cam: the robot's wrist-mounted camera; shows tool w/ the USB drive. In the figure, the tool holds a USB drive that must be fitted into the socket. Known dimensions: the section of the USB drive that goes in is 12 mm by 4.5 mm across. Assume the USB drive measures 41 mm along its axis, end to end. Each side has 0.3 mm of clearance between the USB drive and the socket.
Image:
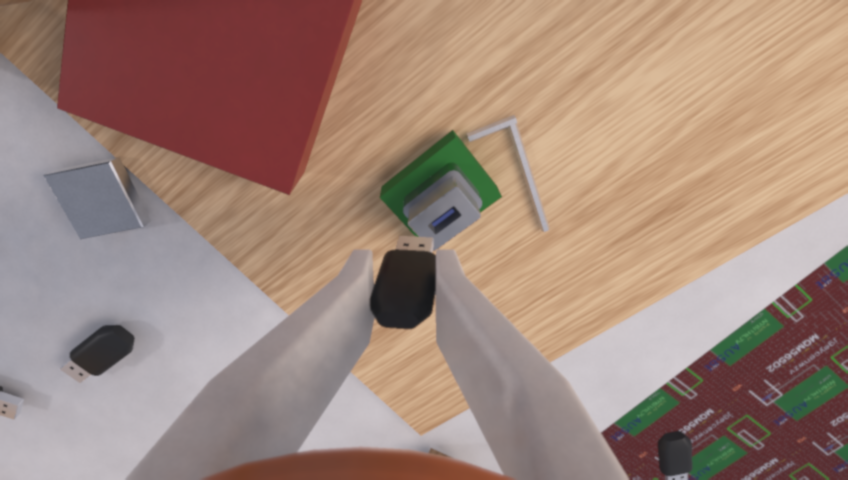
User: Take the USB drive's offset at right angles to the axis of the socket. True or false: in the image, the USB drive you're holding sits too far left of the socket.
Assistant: True
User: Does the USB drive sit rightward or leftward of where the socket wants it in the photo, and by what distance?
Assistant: Leftward, 10.8 mm
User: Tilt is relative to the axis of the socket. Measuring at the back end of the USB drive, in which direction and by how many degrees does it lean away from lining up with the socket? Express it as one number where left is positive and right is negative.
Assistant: +8.4°
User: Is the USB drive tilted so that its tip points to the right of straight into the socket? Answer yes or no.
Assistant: yes
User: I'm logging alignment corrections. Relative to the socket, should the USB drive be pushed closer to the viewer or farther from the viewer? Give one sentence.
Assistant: It should be pushed closer to the viewer.
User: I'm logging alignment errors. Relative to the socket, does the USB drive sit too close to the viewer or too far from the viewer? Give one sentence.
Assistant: It sits too far from the viewer.
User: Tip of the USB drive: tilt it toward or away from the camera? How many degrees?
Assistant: Away, 5.5°
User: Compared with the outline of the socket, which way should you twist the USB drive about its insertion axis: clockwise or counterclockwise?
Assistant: Twist it counterclockwise.
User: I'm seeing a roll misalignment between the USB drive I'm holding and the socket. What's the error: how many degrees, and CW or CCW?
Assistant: 38.8° CW
